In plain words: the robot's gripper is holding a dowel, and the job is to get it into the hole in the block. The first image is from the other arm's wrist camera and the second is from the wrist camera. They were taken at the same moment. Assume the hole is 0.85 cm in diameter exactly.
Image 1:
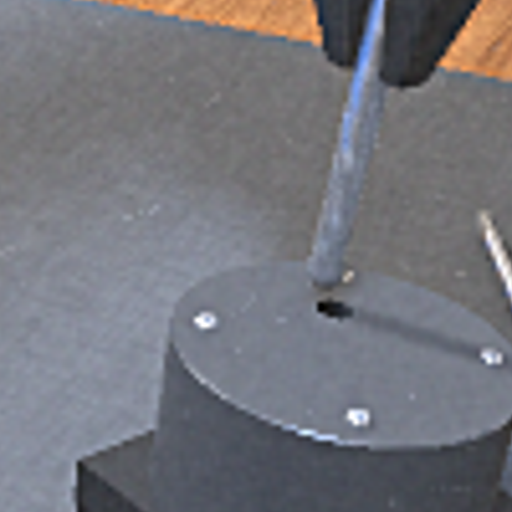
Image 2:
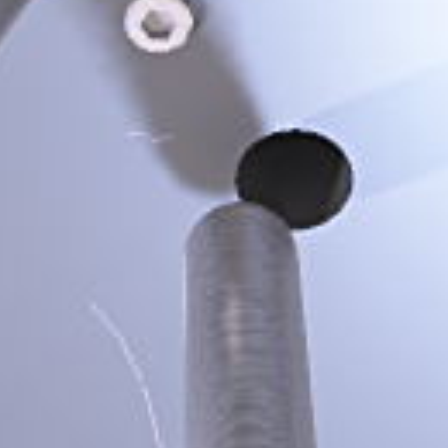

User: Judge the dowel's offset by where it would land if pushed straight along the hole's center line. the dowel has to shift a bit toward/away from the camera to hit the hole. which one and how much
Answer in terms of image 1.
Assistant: toward, 1.5 mm
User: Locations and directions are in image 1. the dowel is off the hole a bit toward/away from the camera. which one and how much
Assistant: away, 1.5 mm
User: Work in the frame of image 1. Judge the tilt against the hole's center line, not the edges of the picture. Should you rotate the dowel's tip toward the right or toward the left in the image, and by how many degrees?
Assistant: Toward the right, 2°
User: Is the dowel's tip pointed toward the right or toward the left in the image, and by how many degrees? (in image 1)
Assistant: Toward the left, 2°
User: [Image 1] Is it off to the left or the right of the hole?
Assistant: left
